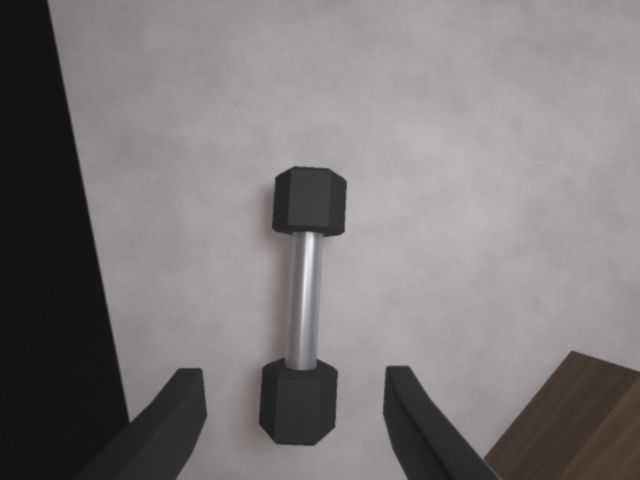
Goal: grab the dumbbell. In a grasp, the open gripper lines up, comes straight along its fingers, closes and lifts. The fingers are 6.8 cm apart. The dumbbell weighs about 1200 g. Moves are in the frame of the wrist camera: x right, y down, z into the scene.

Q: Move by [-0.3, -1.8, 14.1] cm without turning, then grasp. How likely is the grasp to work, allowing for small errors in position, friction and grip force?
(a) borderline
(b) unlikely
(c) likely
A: c

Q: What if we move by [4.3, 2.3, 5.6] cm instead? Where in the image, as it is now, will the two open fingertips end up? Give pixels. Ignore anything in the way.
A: [318, 388] and [441, 387]

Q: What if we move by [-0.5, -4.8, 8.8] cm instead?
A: [245, 256] and [350, 255]

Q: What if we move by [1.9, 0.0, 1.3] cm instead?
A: [261, 379] and [422, 377]

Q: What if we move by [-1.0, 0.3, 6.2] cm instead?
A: [225, 348] and [345, 347]

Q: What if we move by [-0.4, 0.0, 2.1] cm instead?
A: [211, 372] and [365, 370]

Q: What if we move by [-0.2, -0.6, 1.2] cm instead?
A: [210, 366] and [373, 364]

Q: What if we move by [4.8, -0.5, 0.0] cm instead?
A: [332, 380] and [510, 378]

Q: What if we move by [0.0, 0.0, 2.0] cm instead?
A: [220, 373] and [375, 371]
